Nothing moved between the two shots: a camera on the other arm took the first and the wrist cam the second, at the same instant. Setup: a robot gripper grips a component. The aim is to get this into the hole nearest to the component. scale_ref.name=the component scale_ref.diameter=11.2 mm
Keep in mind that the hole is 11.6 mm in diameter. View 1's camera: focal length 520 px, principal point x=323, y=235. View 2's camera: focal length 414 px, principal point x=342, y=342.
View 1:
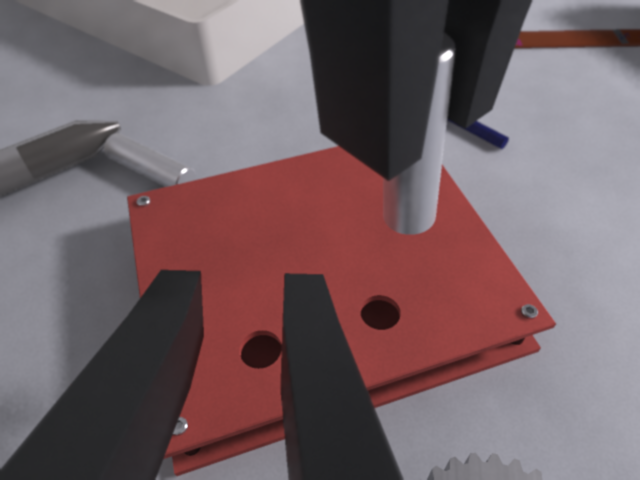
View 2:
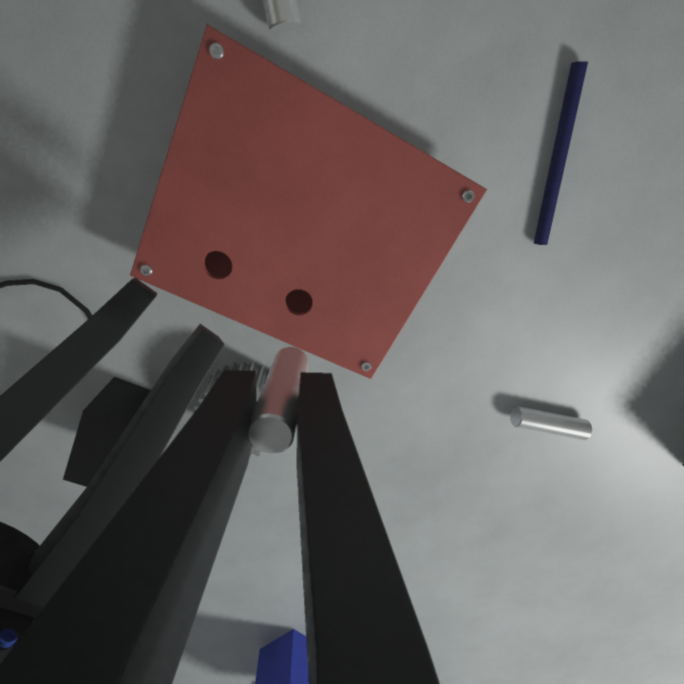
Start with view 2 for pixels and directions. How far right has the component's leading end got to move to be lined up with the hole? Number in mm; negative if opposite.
-0.8
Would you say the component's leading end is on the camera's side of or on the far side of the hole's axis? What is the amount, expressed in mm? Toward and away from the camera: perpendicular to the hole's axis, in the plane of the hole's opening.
4.4 mm to the far side
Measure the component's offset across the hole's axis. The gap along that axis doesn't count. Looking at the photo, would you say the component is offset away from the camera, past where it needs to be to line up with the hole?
Yes
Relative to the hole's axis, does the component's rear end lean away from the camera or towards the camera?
Towards
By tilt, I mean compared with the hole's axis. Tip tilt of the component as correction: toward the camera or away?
As correction, the tip should be tilted 2° toward the camera.
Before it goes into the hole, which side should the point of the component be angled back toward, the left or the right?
It should be angled back toward the left.
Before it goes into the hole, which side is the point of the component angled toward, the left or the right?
It's angled toward the right.
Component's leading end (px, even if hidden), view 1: x=409, y=216
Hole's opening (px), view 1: x=380, y=312
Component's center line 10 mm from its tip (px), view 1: x=410, y=183
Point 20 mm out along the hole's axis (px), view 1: x=385, y=271
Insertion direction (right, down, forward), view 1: [0.02, 0.64, 0.77]
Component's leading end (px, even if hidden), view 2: x=291, y=362
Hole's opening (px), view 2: x=298, y=302
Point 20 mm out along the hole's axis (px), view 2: x=295, y=320
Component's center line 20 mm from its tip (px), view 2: x=282, y=392
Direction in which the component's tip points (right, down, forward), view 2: [0.01, -0.38, 0.93]
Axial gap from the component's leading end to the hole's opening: 44.5 mm
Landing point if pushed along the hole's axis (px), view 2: x=299, y=312
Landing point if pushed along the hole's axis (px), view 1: x=392, y=321
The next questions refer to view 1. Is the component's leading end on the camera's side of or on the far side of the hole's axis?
Camera's side
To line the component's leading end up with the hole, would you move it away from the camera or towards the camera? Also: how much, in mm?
2.5 mm away
